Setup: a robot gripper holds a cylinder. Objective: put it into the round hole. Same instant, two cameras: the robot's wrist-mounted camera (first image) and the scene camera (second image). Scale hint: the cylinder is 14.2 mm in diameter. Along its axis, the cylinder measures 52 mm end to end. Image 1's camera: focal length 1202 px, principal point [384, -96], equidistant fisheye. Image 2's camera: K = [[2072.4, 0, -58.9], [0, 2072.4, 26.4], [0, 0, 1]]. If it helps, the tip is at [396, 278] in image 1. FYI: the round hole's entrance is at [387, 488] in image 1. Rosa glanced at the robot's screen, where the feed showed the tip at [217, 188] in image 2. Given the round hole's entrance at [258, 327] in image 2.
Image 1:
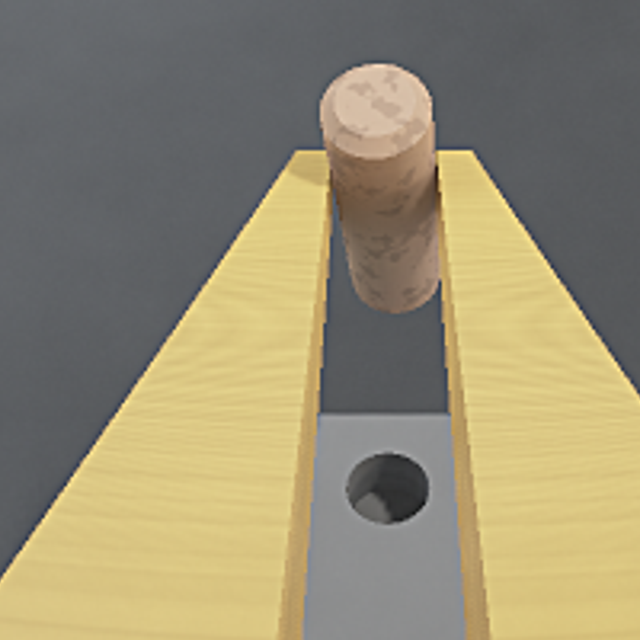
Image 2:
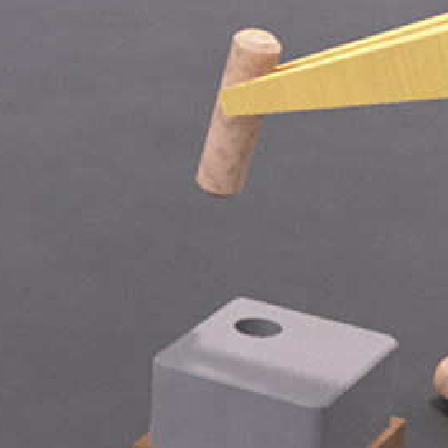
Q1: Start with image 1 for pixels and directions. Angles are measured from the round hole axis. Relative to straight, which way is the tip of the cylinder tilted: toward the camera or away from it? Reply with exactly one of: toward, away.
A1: away

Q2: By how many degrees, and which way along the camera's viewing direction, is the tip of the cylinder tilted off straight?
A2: 13° away from the camera

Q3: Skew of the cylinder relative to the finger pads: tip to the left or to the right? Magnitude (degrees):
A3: 3 degrees right

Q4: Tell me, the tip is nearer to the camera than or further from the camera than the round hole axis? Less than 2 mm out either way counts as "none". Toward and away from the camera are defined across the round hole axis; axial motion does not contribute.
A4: Further

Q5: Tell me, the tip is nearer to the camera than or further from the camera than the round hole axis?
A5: Further

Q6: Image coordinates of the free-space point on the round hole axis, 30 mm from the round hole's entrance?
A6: [385, 402]

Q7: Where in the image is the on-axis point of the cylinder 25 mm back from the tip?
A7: [387, 205]

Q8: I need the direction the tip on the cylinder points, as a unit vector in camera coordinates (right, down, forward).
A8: [0.06, 0.68, 0.73]

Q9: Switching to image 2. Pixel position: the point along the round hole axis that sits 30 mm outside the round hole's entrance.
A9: [264, 235]

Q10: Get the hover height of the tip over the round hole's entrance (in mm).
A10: 41

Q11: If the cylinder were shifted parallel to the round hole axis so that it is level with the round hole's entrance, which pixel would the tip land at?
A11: [210, 312]

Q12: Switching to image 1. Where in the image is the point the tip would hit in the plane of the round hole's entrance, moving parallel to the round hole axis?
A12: [397, 408]

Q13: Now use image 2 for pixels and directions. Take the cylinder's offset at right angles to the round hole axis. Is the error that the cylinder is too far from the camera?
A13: Yes

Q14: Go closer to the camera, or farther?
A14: Closer.

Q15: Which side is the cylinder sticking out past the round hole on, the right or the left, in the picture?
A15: left
